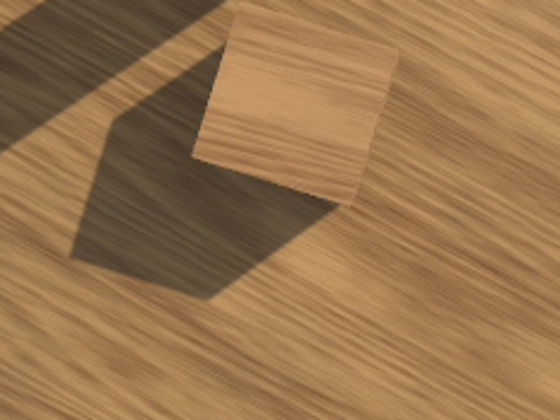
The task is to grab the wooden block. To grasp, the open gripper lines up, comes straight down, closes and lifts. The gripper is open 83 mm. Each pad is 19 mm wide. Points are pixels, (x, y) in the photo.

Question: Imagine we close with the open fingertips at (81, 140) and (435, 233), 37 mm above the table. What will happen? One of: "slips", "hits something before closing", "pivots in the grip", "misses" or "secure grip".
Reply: misses
